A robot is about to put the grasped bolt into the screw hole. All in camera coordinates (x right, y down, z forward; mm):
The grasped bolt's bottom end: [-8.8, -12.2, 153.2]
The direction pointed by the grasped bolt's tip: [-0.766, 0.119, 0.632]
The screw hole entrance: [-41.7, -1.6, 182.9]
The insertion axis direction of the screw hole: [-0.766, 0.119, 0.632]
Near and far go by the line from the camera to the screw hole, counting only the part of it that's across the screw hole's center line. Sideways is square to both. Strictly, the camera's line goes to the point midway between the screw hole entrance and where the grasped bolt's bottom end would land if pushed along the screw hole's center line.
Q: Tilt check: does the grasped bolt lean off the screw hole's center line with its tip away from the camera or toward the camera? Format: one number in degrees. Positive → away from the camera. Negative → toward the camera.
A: 0
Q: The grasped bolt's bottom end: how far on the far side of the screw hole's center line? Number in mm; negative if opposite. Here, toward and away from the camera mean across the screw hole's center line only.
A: -1.0
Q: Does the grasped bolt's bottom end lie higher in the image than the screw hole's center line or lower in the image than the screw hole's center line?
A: higher
